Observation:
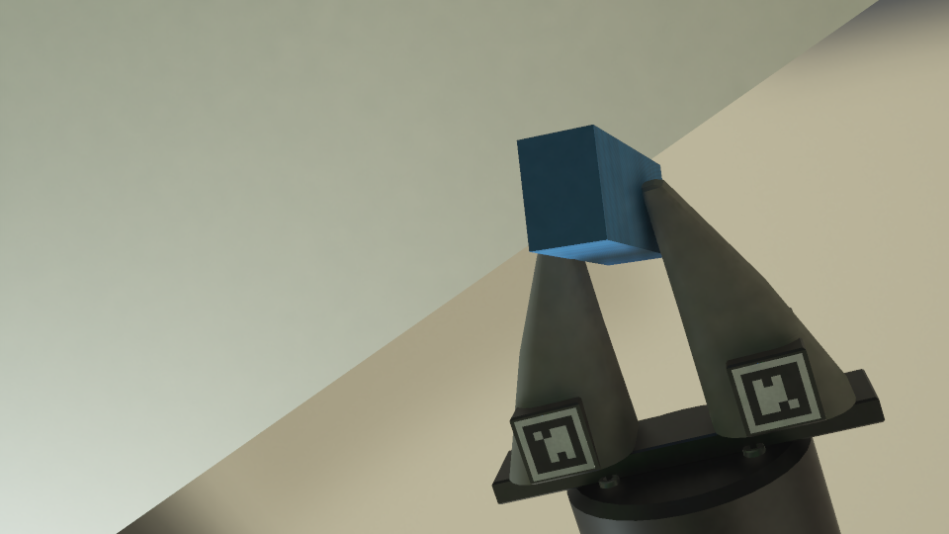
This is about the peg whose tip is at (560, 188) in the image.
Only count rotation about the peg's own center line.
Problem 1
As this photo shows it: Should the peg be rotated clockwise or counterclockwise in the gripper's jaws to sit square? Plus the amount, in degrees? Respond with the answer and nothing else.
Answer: 8 degrees counterclockwise

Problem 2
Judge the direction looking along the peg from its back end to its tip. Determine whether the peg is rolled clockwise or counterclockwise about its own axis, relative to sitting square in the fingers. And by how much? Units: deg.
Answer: 8 degrees counterclockwise

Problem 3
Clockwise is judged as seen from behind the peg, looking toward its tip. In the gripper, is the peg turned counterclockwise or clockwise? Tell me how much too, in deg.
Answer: 8 degrees counterclockwise

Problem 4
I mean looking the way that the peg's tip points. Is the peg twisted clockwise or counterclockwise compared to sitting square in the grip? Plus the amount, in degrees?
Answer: 8 degrees counterclockwise
